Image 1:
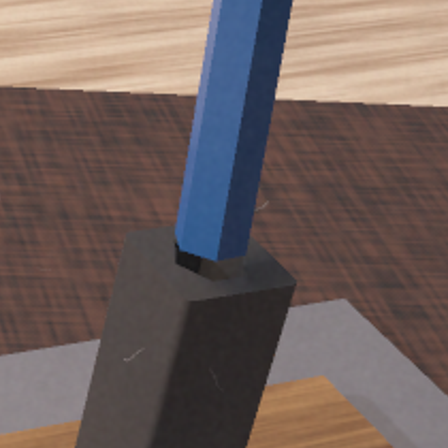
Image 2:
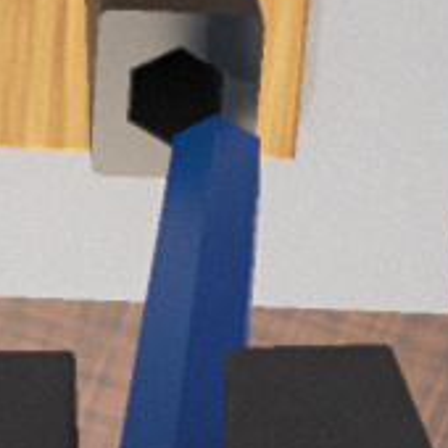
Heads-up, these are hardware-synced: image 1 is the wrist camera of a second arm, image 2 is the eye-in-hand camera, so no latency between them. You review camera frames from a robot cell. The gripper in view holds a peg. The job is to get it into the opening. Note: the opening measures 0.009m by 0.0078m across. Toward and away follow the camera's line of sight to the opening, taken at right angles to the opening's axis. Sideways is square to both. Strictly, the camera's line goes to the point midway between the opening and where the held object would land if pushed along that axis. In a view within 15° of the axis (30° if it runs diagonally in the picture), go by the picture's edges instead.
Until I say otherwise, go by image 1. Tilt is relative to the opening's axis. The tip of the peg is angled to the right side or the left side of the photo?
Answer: It is angled to the right side.

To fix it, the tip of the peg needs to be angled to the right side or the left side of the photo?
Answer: It needs to be angled to the left side.

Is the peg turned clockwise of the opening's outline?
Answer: No.

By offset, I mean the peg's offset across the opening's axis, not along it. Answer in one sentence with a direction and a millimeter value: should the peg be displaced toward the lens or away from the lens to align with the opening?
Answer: It should be displaced 4.8 mm away from the lens.

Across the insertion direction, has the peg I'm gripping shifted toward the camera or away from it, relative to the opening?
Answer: It has shifted toward the camera.

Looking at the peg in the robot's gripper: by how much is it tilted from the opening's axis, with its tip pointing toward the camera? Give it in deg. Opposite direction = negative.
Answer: 6

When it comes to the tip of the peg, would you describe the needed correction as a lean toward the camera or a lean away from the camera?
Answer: Away

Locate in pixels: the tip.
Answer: [210, 243]

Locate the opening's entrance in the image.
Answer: [210, 257]

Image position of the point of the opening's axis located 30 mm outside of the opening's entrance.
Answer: [273, 27]

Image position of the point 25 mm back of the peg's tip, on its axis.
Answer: [246, 34]

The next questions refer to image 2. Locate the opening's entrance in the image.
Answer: [177, 97]

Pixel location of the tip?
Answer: [217, 160]

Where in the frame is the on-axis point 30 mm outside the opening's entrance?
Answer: [200, 268]

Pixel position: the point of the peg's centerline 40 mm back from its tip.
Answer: [185, 420]

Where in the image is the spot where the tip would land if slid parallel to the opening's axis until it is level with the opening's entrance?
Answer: [213, 135]

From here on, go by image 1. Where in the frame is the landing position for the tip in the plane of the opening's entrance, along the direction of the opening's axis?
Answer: [200, 278]
